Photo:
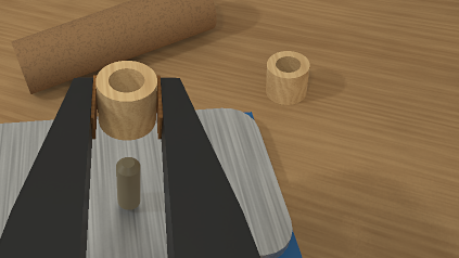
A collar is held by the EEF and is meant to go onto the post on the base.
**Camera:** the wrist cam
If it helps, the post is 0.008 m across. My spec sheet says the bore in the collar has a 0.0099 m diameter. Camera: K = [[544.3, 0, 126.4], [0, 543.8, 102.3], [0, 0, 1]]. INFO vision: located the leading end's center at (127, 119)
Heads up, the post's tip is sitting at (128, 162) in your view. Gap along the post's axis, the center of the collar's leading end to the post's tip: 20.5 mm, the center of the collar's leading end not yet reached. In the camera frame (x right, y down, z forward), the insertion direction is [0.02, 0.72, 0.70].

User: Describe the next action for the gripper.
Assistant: It's lined up and straight, so push it straight on.
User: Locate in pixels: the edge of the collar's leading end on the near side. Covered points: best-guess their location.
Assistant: (127, 141)
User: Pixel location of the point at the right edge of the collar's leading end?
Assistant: (155, 119)
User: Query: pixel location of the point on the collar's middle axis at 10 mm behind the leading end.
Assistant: (126, 94)
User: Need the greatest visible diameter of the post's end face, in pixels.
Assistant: 13
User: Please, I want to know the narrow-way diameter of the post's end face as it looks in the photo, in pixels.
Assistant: 10
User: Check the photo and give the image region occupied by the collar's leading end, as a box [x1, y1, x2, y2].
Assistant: [98, 100, 155, 141]
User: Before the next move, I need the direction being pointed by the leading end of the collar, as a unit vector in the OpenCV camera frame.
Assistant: [0.01, 0.72, 0.70]
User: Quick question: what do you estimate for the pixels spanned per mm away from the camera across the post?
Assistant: 2.4
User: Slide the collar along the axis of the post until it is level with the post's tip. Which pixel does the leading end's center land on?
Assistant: (128, 164)
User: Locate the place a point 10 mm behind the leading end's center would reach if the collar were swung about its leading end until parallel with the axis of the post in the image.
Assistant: (126, 95)
